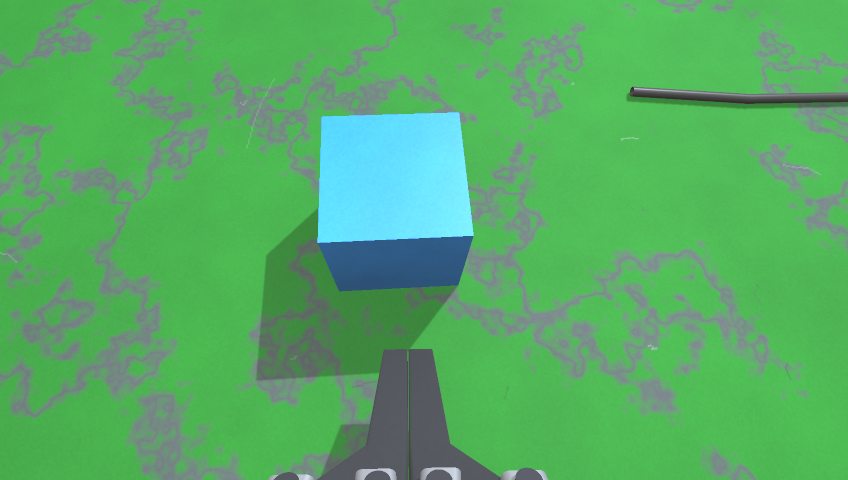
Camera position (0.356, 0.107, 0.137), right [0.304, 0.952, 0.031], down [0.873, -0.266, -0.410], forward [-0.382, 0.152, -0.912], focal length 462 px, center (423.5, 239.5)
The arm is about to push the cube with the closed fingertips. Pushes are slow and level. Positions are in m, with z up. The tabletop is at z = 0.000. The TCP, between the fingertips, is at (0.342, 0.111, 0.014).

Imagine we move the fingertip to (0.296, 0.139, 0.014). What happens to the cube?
It slides, and turns counterclockwise by about 45° (seen from above).

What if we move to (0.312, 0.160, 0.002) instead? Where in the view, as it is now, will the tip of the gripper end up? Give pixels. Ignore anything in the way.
(527, 249)
